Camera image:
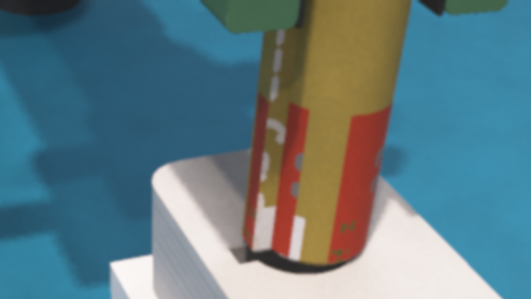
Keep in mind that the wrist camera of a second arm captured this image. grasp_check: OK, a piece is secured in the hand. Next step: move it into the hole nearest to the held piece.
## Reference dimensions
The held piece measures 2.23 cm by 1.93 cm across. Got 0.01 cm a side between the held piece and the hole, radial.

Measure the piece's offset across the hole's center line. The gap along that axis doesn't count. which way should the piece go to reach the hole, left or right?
left

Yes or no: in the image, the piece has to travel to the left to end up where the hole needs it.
Yes

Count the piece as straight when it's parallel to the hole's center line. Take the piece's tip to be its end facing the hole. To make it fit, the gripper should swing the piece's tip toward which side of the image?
Right
